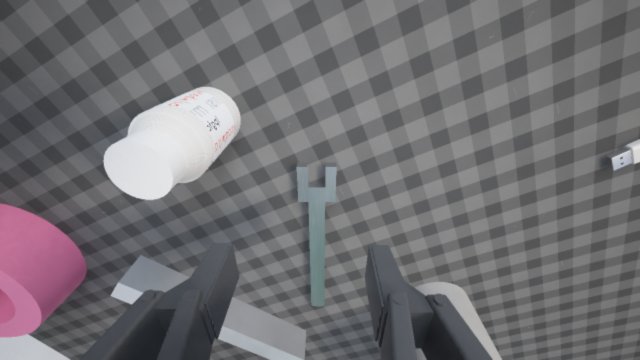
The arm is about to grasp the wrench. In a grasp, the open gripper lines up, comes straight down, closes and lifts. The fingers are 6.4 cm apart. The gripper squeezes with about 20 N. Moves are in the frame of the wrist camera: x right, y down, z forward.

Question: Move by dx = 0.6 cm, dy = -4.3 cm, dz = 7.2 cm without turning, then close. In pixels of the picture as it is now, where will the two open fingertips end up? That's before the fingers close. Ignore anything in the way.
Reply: (273, 175) and (357, 176)

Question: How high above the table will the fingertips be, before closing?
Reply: 0.5 cm

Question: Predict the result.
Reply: It's held firmly, and lifts cleanly.

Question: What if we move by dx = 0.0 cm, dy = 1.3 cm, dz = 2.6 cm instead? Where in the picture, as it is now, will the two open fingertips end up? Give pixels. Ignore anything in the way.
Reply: (250, 269) and (358, 270)

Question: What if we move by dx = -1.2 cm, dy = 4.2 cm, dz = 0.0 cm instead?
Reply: (211, 345) and (341, 347)

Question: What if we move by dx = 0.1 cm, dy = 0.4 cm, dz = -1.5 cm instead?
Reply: (227, 278) and (373, 280)
